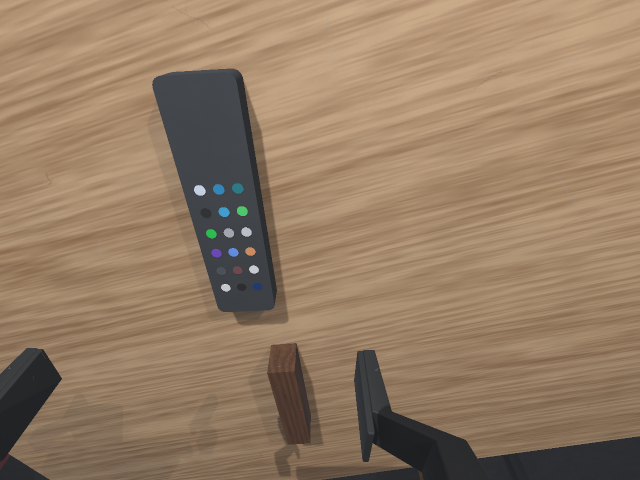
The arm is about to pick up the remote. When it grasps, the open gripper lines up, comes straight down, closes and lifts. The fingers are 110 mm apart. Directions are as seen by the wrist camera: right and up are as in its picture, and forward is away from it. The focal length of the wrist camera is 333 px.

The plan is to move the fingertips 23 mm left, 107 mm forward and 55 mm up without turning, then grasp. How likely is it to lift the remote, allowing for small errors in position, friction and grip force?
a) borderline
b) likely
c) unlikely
b
